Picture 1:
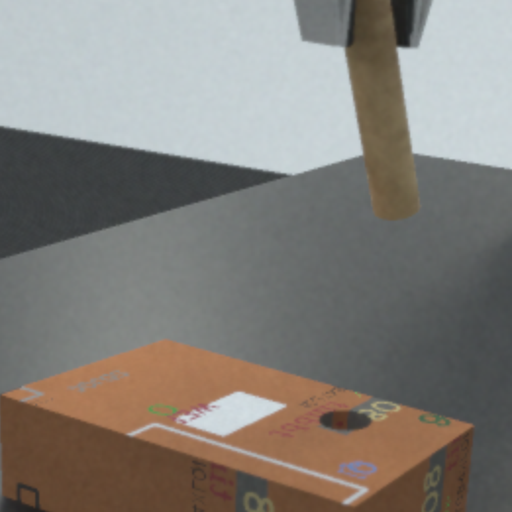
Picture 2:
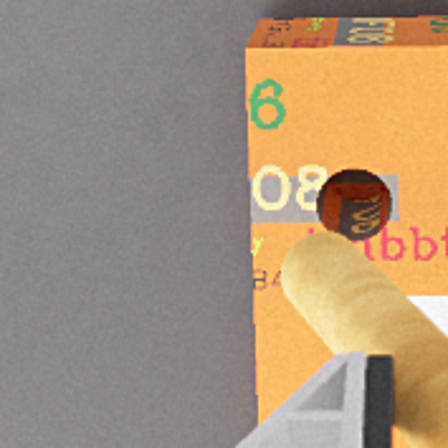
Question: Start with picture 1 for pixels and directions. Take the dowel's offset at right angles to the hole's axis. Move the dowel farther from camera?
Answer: Yes

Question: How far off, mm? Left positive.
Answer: -7 mm

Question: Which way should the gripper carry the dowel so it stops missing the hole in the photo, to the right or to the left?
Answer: It should carry it to the left.

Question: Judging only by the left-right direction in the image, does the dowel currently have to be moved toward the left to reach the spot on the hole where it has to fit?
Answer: Yes

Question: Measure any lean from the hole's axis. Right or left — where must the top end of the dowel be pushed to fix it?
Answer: It must be pushed to the right.

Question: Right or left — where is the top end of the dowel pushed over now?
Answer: It is pushed over to the left.

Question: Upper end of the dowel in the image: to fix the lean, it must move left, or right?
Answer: right

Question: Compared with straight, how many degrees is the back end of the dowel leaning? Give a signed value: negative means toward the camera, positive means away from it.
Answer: -18°

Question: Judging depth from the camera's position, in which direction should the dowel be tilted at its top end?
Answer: Away from the camera's position
